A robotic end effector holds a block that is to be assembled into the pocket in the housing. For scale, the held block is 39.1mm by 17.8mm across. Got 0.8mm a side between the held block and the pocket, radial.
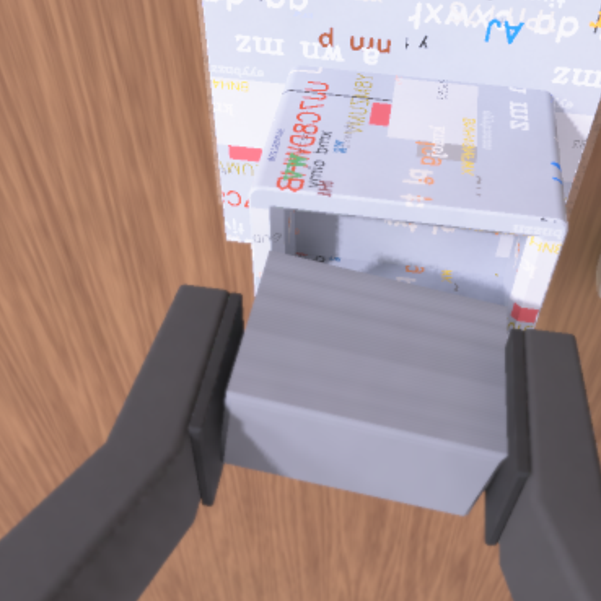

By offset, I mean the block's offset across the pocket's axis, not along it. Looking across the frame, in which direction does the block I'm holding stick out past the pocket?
To the left.
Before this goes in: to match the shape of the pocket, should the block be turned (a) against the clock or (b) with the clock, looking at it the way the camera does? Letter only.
a
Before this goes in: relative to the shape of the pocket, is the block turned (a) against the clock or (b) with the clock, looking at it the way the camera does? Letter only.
b
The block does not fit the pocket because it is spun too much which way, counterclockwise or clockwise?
clockwise
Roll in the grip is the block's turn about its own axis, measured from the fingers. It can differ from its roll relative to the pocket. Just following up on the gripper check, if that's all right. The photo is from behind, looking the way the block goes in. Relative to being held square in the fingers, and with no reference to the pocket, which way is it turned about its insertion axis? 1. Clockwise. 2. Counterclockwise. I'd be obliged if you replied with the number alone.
1
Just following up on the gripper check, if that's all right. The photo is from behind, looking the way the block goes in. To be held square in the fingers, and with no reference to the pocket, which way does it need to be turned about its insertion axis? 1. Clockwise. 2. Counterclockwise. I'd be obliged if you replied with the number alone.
2
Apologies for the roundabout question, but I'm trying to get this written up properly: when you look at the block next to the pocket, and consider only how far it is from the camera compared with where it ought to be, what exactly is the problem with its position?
It's too far from the camera
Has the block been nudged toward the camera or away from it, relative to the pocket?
Away from it
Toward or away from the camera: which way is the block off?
Away from the camera
